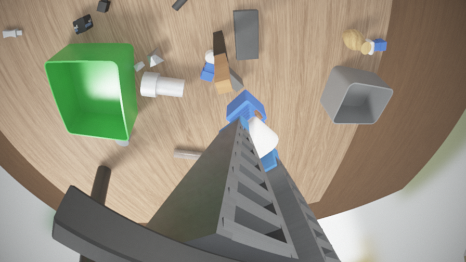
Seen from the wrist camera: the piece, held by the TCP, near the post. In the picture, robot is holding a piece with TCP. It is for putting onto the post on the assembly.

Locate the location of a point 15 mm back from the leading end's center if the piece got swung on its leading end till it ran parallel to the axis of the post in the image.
(248, 120)
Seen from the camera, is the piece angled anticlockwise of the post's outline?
Yes
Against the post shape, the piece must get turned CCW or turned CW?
CW
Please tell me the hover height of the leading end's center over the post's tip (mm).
33.6 mm
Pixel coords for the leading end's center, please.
(245, 105)
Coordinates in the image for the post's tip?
(223, 86)
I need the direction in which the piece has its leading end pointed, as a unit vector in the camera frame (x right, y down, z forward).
[0.00, -0.62, 0.79]
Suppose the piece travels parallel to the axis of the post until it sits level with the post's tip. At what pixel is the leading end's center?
(239, 80)
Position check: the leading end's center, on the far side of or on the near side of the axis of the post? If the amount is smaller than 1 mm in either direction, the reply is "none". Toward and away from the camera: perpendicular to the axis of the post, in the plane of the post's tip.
near side
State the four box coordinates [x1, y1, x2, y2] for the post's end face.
[214, 79, 232, 94]
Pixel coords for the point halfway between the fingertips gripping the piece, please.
(249, 141)
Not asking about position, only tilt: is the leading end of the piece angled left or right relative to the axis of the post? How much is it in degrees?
right, 4°
